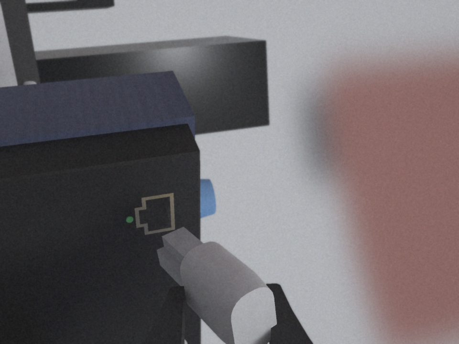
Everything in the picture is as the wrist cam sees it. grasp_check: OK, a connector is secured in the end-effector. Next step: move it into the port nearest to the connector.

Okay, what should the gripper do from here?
Tilt the connector's rear end 18° left and 11° to the far side, pivoting on its tip. Twist it 4° clockwise, as seen from its rear end. Move the connector 1.9 mm left and 1.5 mm to the near side. Then push it straight in.
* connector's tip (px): (176, 248)
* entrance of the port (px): (158, 214)
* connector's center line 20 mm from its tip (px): (214, 284)
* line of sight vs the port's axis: 41°
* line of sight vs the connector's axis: 39°
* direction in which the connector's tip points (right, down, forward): [-0.54, -0.31, 0.78]
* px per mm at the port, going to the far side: 2.6
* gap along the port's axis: 14.1 mm
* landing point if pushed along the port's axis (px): (166, 215)
